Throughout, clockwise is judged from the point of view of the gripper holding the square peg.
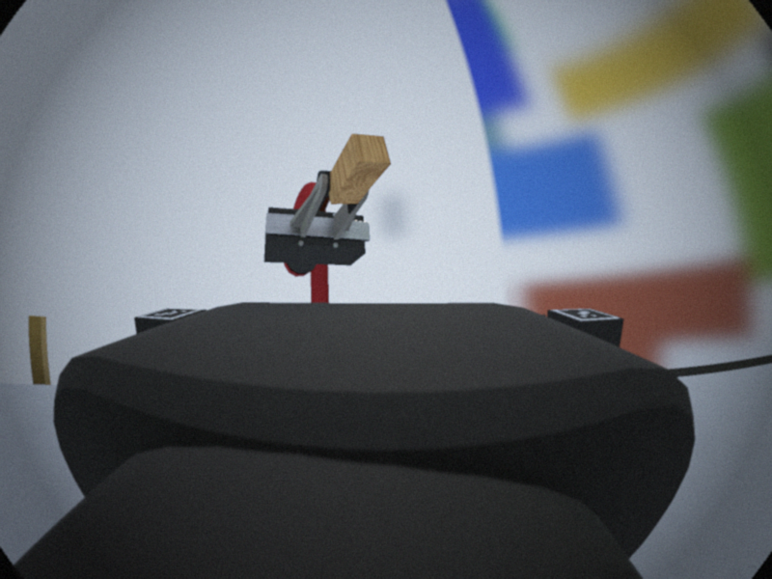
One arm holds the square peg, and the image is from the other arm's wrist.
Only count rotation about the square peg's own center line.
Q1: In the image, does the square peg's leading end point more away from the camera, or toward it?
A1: Toward
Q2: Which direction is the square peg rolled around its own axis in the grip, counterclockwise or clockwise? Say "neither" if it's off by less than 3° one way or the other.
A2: Clockwise
